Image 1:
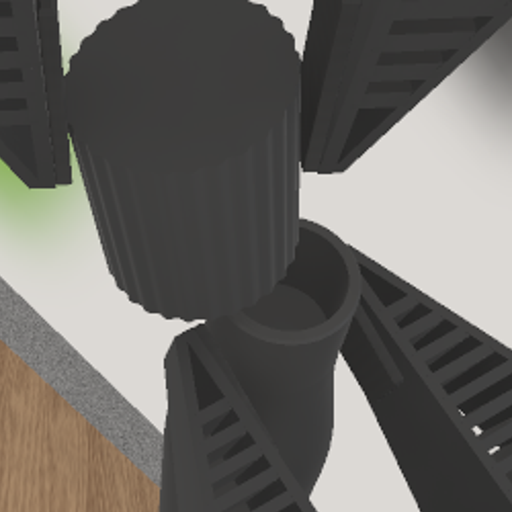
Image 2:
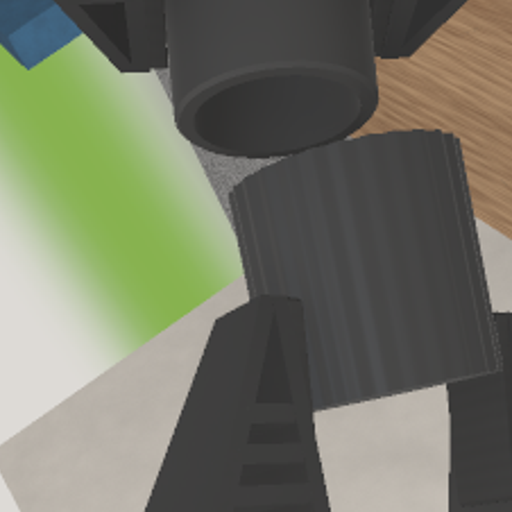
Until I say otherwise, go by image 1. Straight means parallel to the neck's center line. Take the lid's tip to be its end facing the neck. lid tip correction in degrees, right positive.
-9.6
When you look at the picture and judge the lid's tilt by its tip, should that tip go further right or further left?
The tip should go further left.
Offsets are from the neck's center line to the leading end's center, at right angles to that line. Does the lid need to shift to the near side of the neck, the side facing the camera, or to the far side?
near
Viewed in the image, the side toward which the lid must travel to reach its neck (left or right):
Right
